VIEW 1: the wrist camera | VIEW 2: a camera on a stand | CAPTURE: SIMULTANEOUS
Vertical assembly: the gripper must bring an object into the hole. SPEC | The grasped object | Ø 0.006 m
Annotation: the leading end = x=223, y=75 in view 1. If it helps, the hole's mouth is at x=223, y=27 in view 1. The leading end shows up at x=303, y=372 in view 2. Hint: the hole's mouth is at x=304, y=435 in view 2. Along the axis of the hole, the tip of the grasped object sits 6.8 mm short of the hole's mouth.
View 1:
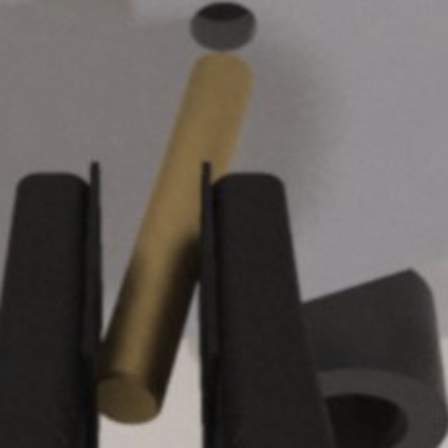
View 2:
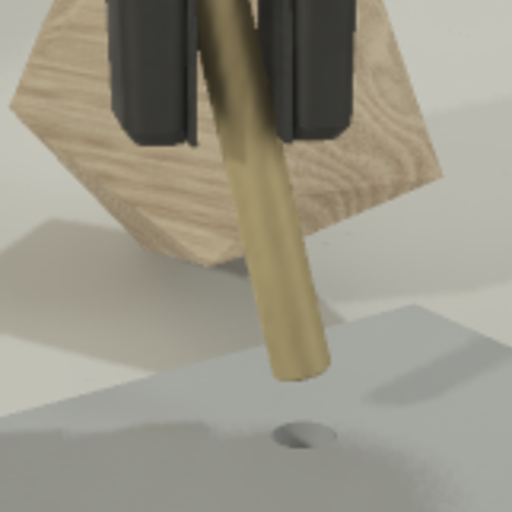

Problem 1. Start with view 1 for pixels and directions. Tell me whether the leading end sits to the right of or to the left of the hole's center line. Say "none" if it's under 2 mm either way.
none
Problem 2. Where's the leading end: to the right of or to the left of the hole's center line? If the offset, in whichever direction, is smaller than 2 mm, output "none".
none
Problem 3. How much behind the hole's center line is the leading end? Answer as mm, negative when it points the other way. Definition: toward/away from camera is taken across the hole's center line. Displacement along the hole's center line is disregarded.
-0.1
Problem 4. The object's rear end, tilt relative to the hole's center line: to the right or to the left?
Left
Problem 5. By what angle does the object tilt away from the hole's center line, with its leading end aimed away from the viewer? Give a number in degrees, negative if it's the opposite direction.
8
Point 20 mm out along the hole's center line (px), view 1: x=229, y=179
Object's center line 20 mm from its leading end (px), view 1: x=181, y=211
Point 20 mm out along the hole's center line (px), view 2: x=307, y=247
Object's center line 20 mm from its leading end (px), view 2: x=259, y=181
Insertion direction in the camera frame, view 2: [-0.03, 0.96, 0.28]
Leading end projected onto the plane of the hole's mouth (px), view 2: x=301, y=435
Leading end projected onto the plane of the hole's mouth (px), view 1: x=221, y=26
